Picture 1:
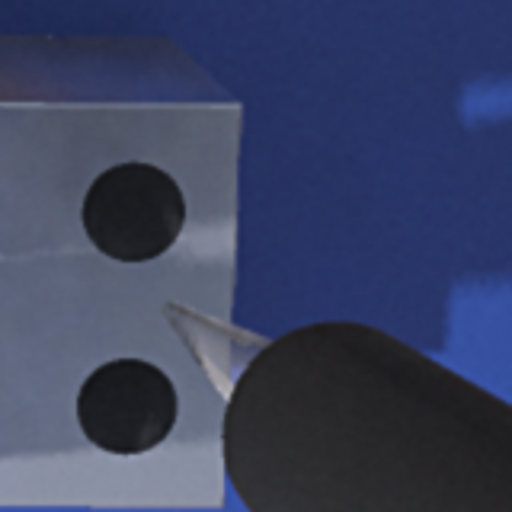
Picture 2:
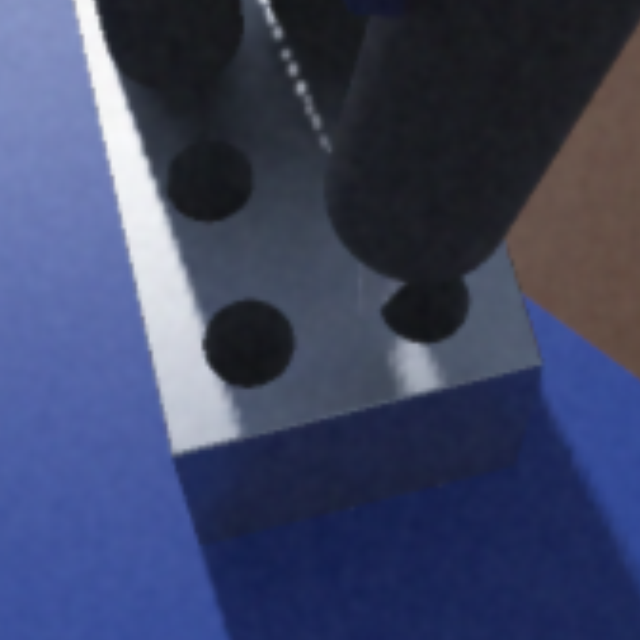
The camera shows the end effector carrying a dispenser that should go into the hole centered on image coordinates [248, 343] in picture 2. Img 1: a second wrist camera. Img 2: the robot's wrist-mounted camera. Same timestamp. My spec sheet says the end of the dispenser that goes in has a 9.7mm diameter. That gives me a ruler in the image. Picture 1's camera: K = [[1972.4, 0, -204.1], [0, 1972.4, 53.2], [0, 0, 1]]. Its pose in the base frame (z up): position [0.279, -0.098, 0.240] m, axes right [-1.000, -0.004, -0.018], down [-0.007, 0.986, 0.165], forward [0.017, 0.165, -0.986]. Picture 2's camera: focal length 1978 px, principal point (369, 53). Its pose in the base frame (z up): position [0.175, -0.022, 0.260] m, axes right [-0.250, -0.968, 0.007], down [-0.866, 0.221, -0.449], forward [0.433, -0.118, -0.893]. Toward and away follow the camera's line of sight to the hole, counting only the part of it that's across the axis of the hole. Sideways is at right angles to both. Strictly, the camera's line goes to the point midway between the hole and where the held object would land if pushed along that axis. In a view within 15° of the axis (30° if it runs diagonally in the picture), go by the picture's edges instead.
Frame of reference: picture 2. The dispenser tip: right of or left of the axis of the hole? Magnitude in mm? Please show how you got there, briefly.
Tip at (365, 310), hole at (248, 343)
Gap along the axis ≈ 8.8 mm
Pushed straight in, it lands at (365, 336)
Its miss has a component of 116.7 px right
Scale that way ≈ 8.8 px/mm
Offset = 116.7 / 8.8 = 13.3 mm
Final answer: Right, 13.3 mm
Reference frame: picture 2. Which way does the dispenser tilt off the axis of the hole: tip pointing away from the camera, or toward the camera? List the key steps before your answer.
Tip at (365, 310)
50 mm back along its center line: (429, 168)
If it were straight, that would be at (368, 119)
The difference has a component of 50.5 px toward the camera
At about 10.53 px/mm, that's 50.5 / 10.53 = 4.8 mm
Its tail end leans asin(4.8 / 50) = 6° that way, so its tip points away from the camera
Final answer: Away
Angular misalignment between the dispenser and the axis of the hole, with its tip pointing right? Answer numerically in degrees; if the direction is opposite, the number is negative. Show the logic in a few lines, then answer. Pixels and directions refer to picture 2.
Tip at (365, 310)
50 mm back along its center line: (429, 168)
If it were straight, that would be at (368, 119)
The difference has a component of 56.9 px right
At about 11.49 px/mm, that's 56.9 / 11.49 = 5.0 mm
Its tail end leans asin(5.0 / 50) = 6° that way, so its tip points left
Final answer: -6
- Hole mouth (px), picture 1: (127, 406)
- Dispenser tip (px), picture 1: (170, 310)
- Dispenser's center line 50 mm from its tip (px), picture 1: (364, 457)
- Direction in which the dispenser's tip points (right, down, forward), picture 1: [-0.09, -0.08, 0.99]
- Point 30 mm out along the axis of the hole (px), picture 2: (234, 247)
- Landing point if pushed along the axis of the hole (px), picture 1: (155, 285)
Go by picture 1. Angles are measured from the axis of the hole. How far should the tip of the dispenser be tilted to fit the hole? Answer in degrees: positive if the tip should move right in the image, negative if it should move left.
+8°
